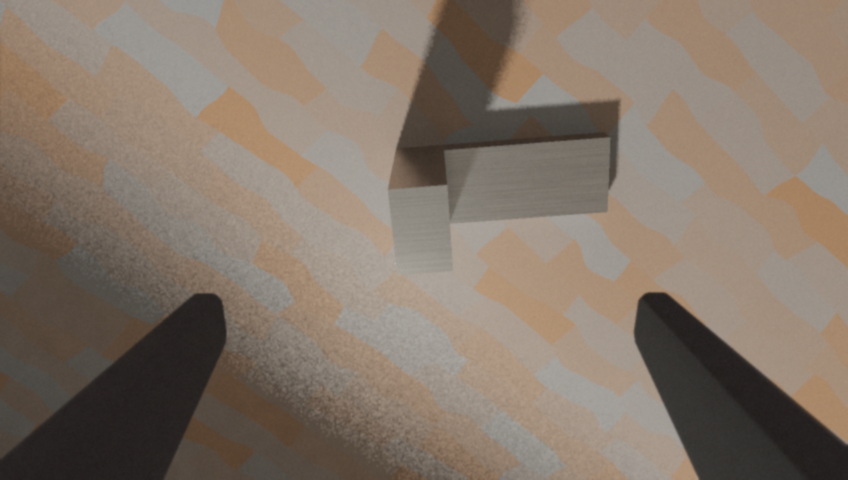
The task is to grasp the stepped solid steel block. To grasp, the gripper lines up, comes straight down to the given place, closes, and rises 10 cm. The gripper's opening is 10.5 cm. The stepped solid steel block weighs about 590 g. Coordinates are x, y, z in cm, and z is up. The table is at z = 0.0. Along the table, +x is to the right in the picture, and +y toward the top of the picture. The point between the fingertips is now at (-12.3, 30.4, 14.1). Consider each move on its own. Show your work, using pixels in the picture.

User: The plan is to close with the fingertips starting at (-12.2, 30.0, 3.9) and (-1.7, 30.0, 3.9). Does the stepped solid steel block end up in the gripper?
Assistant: Open fingertips: (431, 201) and (686, 202)
Their height above the table: 3.9 cm
Way in: a finger hits the stepped solid steel block at (428, 207).
Answer: No.

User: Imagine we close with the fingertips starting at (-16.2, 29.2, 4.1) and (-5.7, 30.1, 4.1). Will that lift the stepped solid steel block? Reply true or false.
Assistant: Open fingertips: (334, 221) and (590, 200)
Their height above the table: 4.1 cm
Way in: clear.
The fingers overlap it by 2.1 cm from their tips.
Width at the pads: 2.1 cm
Once gripped, the pads press on it head-on.
Weight: about 590 g
Center of mass: (461, 194), 1.7 cm horizontally from the middle of where it's gripped
The pads can hold that.
Answer: true

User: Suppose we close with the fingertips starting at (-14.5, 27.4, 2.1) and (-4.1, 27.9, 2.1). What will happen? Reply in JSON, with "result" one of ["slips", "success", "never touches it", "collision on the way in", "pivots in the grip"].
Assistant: Open fingertips: (379, 243) and (611, 232)
Their height above the table: 2.1 cm
Way in: clear.
The fingers overlap it by 4.0 cm from their tips.
They meet a corner or a slope.
That's too steep for friction to hold.
Answer: {"result": "slips"}

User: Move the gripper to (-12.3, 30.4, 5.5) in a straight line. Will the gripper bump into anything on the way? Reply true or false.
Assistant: Path of the gripper's tip: (429, 316) to (429, 205)
Height above the table: 14.1 cm to 5.5 cm
Nothing is in the way.
Answer: false

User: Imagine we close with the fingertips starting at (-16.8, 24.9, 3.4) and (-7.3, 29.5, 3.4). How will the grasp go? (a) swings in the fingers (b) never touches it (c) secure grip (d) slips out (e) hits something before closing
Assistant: Open fingertips: (329, 303) and (546, 208)
Their height above the table: 3.4 cm
Way in: clear.
The fingers overlap it by 2.8 cm from their tips.
They meet a corner or a slope.
That's too steep for friction to hold.
Answer: d
